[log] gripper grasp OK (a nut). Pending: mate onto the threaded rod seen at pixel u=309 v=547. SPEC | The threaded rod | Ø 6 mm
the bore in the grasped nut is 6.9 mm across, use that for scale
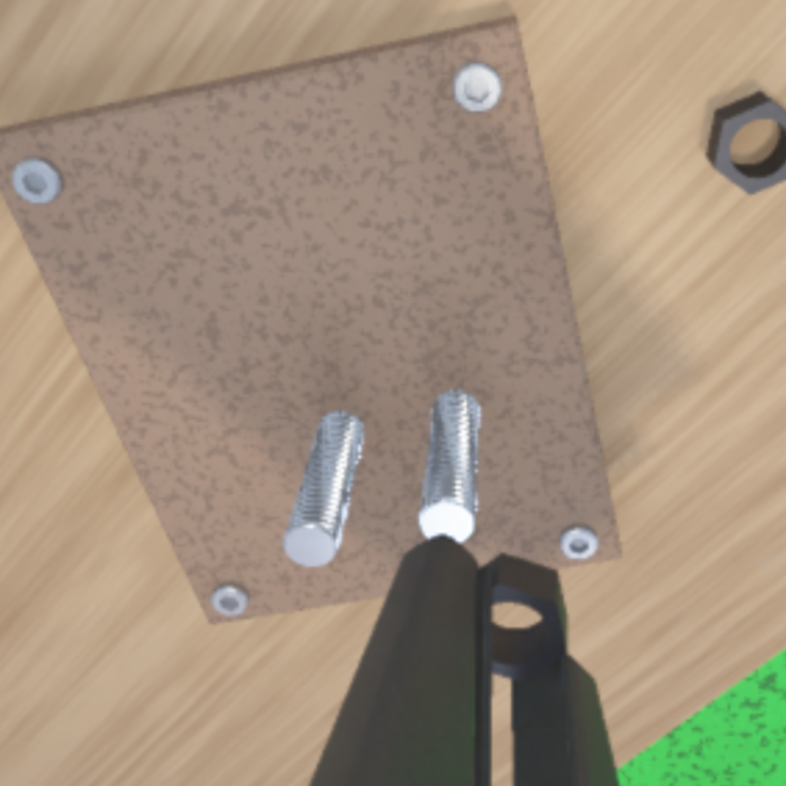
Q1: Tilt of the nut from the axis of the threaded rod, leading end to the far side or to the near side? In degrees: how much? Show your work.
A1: If it were straight, the nut would be seen about 45° from end-on
It's seen about 38° from end-on
Its tail end leans 45 - 38 = 7° to the near side, so its leading end points to the far side
So: Far side, 7°

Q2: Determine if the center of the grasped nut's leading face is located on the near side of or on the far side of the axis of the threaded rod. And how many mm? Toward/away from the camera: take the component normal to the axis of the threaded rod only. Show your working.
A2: Leading end at [514, 598], threaded rod at [309, 547]
Gap along the axis ≈ 10.0 mm
Pushed straight on, it lands at [512, 529]
Its miss has a component of 39.6 px to the near side
Scale that way ≈ 7.27 px/mm
Offset = 39.6 / 7.27 = 5.4 mm
So: Near side, 5.4 mm

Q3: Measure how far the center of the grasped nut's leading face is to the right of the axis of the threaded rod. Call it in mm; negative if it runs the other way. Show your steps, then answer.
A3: Leading end at [514, 598], threaded rod at [309, 547]
Gap along the axis ≈ 10.0 mm
Pushed straight on, it lands at [512, 529]
Its miss has a component of 198.8 px right
Scale that way ≈ 9.39 px/mm
Offset = 198.8 / 9.39 = 21.2 mm
So: 21.2

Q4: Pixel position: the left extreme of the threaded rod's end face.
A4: [282, 544]

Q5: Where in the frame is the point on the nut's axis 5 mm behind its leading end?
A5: [510, 633]

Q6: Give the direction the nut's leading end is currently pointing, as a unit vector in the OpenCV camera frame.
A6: [0.07, -0.33, 0.94]

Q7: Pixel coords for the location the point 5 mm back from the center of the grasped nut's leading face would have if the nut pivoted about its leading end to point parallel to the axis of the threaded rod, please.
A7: [514, 639]

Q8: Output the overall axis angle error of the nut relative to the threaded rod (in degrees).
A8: 8°
